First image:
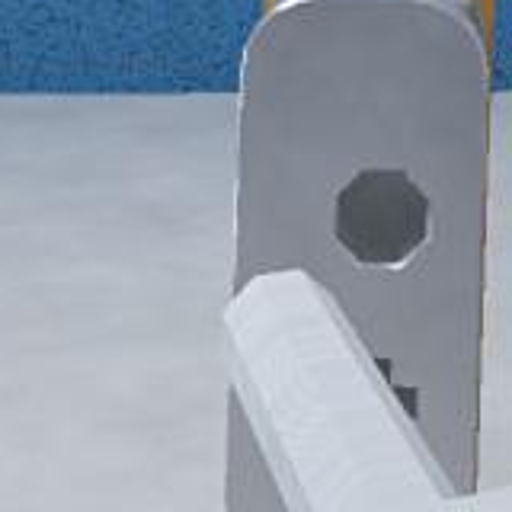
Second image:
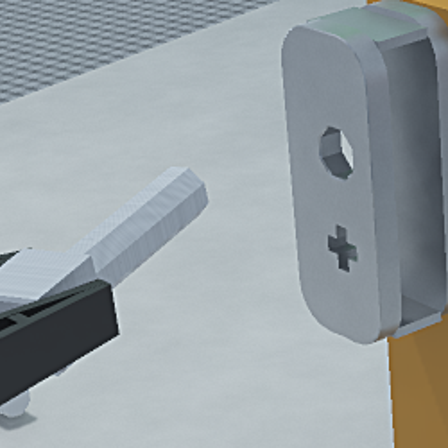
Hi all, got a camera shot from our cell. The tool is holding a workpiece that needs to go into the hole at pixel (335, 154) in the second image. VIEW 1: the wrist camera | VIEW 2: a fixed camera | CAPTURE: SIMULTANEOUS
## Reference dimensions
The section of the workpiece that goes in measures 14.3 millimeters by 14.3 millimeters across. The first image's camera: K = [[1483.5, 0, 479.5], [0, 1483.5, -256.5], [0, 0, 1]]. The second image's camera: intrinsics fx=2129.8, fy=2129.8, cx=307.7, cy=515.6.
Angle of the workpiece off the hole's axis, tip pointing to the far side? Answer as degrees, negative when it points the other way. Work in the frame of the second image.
18
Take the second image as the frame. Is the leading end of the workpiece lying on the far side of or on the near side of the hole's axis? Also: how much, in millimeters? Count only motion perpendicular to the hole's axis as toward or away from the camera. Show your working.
The second image: tip at (187, 189), hole at (335, 154)
The first image: tip at (275, 322), hole at (380, 218)
Let g be the gap along the axis, d the offset away from the second image's camera, and s the offset downward in the second image
s ≈ -3.6 mm
In the second image it looks 41.8 mm out along the axis: 0.83 g + 0.56 d = 41.8
In the first image it looks -10.3 mm across the axis (right is positive): -0.83 d + 0.56 s = -10.3
Solving: g = 43.6 mm, d = 10.0 mm
=> 10.0 mm to the far side
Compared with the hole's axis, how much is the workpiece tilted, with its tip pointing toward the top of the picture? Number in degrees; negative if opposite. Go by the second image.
15
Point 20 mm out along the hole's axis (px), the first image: (371, 259)
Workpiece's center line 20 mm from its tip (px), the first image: (318, 402)
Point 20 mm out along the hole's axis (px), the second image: (278, 172)
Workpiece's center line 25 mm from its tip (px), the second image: (137, 230)
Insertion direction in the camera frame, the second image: [0.79, -0.35, 0.50]
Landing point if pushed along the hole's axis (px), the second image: (313, 147)
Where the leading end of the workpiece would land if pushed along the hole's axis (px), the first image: (313, 220)
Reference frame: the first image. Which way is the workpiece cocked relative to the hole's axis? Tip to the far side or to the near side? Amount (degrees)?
1 deg to the near side
